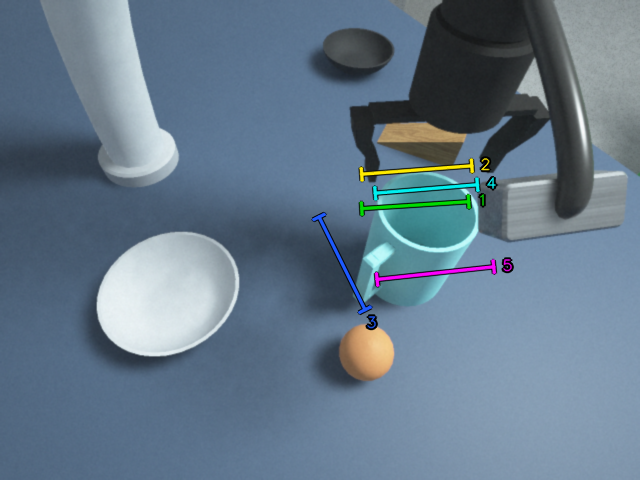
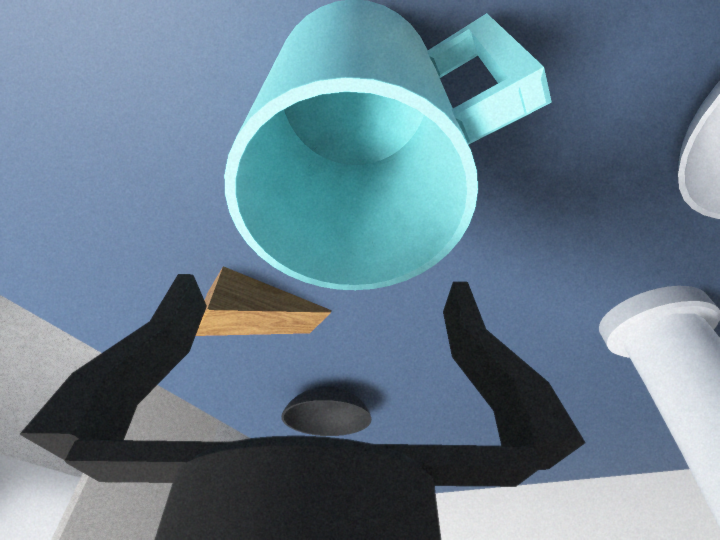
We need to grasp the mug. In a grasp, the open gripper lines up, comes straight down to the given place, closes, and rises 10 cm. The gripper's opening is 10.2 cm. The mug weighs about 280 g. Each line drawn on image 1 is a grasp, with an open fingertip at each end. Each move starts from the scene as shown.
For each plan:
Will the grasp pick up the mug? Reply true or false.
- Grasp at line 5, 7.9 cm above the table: false
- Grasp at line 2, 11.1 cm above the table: false
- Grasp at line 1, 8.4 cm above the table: true
